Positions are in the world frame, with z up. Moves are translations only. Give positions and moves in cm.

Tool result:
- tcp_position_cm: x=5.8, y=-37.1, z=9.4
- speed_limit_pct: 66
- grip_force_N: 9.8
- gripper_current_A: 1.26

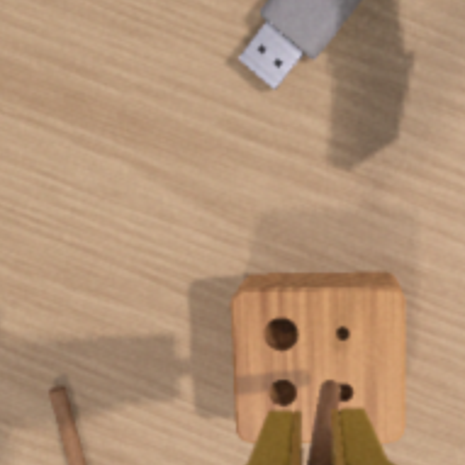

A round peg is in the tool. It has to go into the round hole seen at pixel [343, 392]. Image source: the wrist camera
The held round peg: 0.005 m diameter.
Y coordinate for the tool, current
-37.1 cm
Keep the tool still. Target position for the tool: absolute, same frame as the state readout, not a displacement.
x=5.8, y=-37.1, z=9.4
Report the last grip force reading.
9.8 N
